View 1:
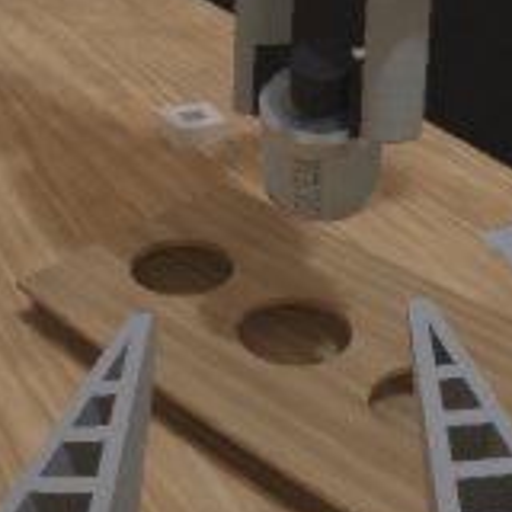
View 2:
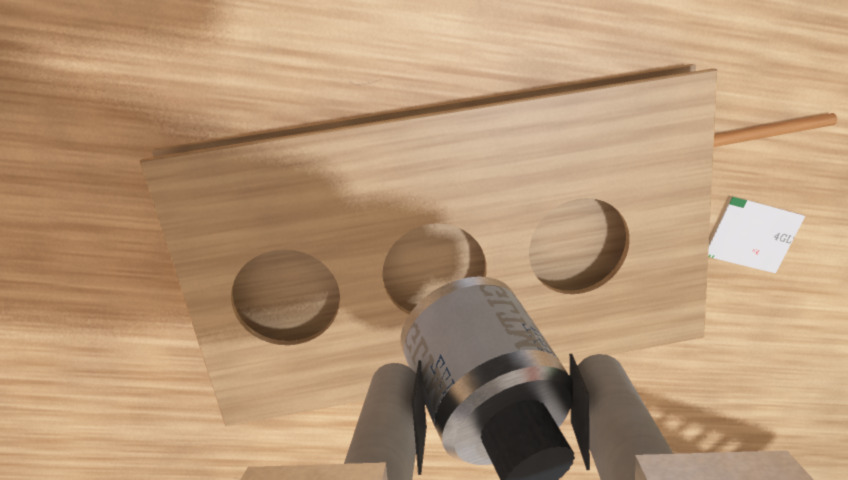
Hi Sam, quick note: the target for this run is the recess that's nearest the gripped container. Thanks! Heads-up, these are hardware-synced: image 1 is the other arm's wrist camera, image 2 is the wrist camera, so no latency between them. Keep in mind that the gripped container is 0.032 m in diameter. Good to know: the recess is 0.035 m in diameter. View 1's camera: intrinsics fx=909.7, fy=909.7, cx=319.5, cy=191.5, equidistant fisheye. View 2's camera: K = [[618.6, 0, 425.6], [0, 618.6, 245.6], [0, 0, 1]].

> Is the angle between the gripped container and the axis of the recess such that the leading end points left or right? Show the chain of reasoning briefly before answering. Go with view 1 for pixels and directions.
Leading end at (321, 183)
30 mm back along its center line: (322, 104)
If it were straight, that would be at (328, 83)
The difference has a component of 5.0 px left
At about 3.85 px/mm, that's 5.0 / 3.85 = 1.3 mm
Its rear end leans asin(1.3 / 30) = 2° that way, so its leading end points right
So: Right
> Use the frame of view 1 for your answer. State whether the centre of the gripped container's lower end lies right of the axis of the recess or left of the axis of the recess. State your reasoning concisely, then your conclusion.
Leading end at (321, 183), recess at (294, 329)
Gap along the axis ≈ 46.8 mm
Pushed straight in, it lands at (312, 319)
Its miss has a component of 17.7 px right
Scale that way ≈ 3.31 px/mm
Offset = 17.7 / 3.31 = 5.3 mm
So: Right
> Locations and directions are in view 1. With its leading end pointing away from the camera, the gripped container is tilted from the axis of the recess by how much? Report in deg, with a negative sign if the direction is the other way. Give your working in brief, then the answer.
If it were straight, the gripped container would be seen about 62° from end-on
It's seen about 42° from end-on
Its rear end leans 62 - 42 = 20° toward the camera, so its leading end points away from the camera
So: 20
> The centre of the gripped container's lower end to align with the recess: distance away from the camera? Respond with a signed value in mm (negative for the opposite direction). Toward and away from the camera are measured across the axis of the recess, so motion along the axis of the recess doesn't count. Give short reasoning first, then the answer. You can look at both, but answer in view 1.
View 1: leading end at (321, 183), recess at (294, 329)
View 2: leading end at (457, 320), recess at (435, 273)
Let g be the gap along the axis, d the offset away from view 1's camera, and s the offset to the right in view 1
s ≈ 5.3 mm
In view 1 it looks 41.0 mm out along the axis: 0.8 g + 0.6 d - 0.01 s = 41.0
In view 2 it looks 13.3 mm out along the axis: 0.43 g - 0.78 d - 0.45 s = 13.3
Solving: g = 47.0 mm, d = 5.8 mm
So: -5.8
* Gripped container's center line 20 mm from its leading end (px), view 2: (488, 378)
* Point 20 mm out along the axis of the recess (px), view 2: (443, 300)
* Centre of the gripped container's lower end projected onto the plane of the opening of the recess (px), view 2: (433, 250)
